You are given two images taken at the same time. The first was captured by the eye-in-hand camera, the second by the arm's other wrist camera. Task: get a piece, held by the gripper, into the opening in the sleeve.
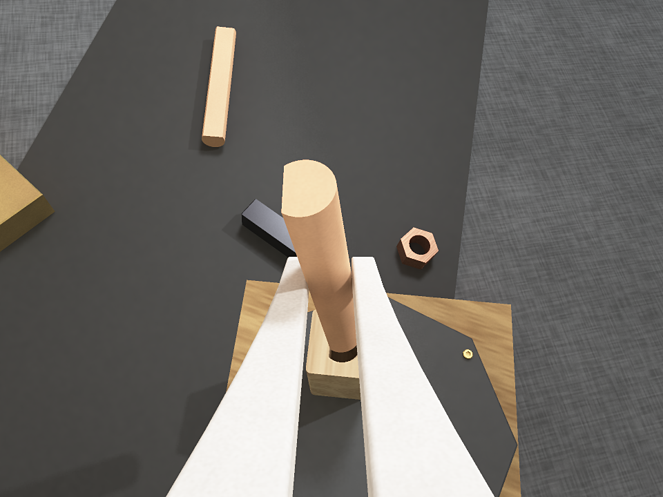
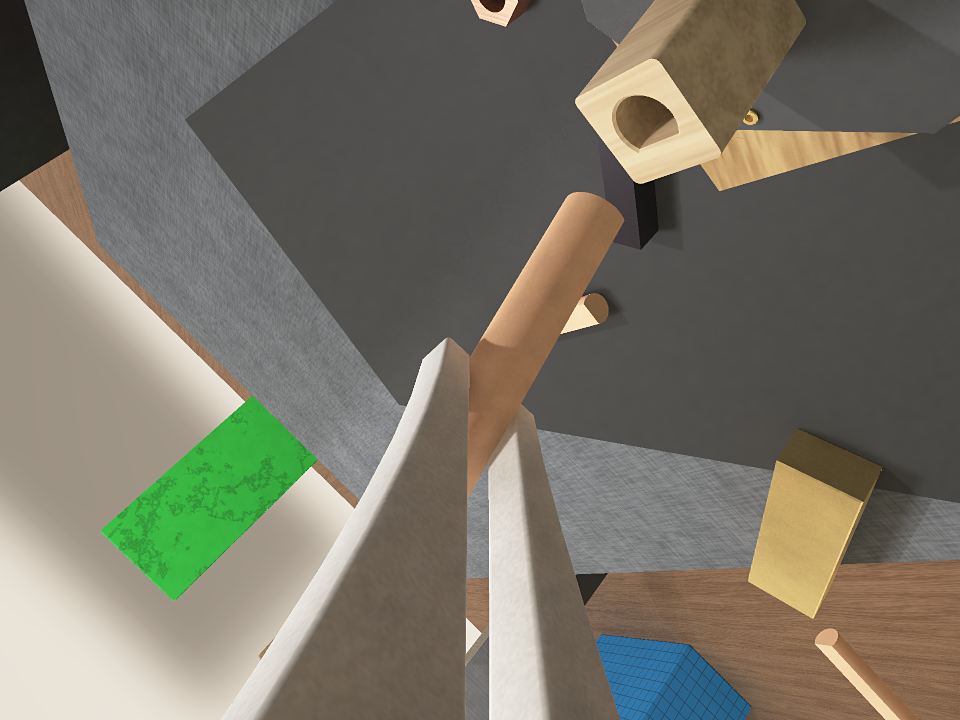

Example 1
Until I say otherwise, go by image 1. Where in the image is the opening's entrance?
(341, 343)
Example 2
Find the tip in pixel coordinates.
(341, 333)
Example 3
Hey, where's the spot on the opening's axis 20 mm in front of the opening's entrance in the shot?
(342, 328)
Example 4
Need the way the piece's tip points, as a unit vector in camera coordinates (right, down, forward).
[0.10, 0.47, 0.88]
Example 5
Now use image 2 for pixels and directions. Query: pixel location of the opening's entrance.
(645, 126)
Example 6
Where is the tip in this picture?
(594, 215)
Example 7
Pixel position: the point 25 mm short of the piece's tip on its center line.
(536, 314)
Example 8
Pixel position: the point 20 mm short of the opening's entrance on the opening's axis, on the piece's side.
(602, 186)
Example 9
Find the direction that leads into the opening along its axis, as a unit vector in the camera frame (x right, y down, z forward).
[0.54, -0.75, 0.38]
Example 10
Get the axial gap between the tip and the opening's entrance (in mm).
30
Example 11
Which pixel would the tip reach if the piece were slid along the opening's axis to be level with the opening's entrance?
(662, 121)
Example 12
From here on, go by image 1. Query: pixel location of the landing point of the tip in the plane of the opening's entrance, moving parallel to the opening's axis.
(340, 354)
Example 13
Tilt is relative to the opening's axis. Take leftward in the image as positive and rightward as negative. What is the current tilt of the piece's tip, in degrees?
-6°
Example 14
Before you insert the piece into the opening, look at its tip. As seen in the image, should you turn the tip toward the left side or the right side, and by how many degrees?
The left side, 6 degrees
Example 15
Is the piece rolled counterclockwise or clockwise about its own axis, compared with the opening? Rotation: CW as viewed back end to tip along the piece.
Counterclockwise
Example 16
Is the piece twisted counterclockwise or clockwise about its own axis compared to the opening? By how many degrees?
6 degrees counterclockwise
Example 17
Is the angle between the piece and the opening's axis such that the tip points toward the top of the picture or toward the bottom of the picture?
Down
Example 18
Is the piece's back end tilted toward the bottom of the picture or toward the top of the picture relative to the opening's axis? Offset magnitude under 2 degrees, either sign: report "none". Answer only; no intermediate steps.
Up
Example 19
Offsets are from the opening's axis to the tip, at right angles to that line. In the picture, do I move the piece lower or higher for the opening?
Move it higher in the picture.
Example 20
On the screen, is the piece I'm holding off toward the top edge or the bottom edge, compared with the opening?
bottom
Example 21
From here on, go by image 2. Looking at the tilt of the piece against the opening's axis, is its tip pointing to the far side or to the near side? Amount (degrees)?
4 degrees to the near side
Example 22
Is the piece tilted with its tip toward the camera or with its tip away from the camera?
It's tilted 4° with its tip toward the camera.
